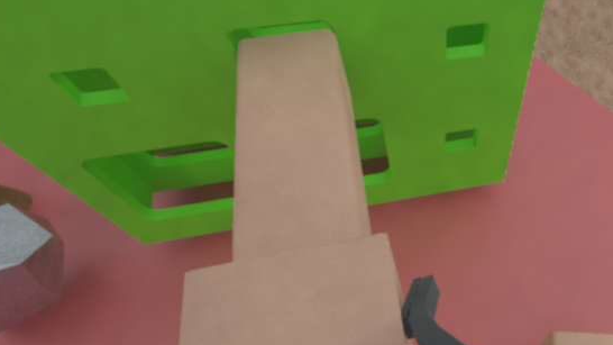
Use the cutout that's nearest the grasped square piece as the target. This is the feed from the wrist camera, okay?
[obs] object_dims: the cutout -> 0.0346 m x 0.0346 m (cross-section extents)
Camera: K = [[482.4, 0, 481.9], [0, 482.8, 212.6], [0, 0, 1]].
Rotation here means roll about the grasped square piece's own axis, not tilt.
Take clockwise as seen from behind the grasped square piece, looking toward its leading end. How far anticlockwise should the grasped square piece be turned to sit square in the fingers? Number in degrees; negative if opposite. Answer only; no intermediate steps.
16
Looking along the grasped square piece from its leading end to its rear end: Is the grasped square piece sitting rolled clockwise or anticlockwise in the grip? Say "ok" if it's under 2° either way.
anticlockwise
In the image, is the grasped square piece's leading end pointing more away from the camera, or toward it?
away
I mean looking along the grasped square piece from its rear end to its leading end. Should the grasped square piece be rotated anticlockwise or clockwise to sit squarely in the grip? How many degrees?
16° anticlockwise
